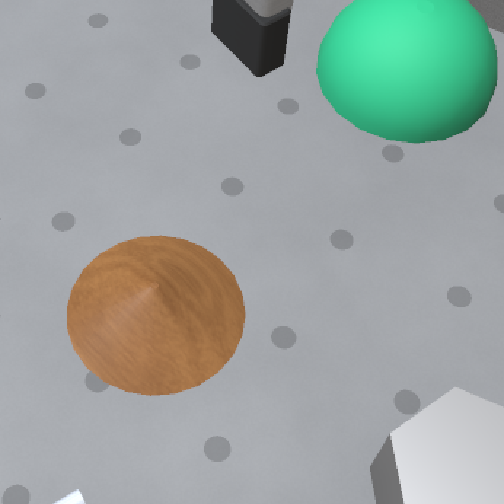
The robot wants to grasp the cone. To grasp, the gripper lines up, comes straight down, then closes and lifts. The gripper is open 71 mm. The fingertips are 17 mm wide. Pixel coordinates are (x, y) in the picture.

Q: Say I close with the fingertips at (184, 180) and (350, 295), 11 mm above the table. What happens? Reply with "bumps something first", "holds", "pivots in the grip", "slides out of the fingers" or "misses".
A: misses
